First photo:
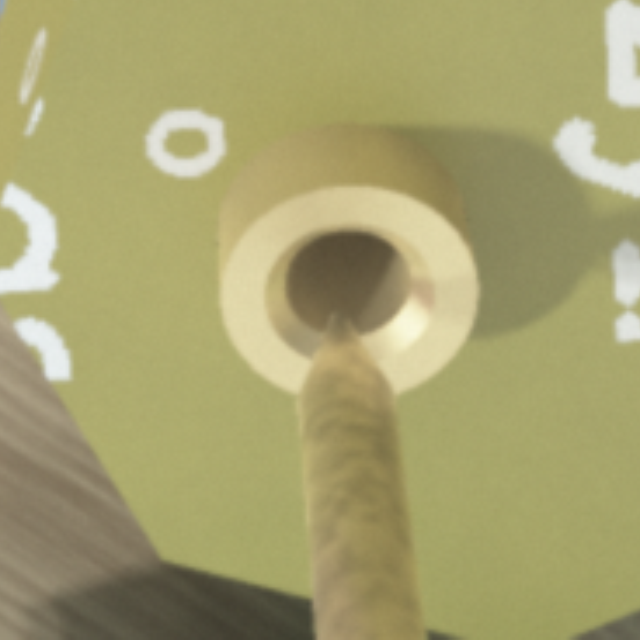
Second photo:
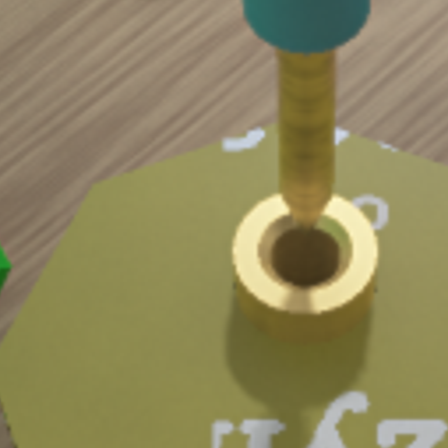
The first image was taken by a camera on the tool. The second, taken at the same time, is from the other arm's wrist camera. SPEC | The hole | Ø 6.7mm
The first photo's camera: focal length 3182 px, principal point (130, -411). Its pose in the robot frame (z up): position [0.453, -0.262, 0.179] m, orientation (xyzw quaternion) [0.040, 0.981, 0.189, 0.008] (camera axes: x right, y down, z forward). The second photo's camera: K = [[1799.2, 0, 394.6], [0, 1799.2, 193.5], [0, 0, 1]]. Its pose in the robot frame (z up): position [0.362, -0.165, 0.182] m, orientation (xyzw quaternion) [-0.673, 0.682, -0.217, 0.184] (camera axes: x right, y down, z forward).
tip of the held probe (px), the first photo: (338, 317)
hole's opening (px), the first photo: (349, 295)
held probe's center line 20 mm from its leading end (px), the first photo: (364, 570)
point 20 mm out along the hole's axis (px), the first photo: (376, 543)
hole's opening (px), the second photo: (305, 250)
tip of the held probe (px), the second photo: (306, 232)
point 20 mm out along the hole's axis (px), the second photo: (305, 127)
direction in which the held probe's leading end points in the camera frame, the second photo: [-0.04, 0.54, 0.84]
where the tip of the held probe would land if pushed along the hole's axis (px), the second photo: (306, 243)
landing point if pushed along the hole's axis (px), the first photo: (335, 295)
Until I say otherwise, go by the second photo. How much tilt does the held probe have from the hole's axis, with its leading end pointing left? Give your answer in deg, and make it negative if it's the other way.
0
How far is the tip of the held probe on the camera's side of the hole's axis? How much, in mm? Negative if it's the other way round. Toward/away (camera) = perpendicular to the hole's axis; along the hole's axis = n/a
-1
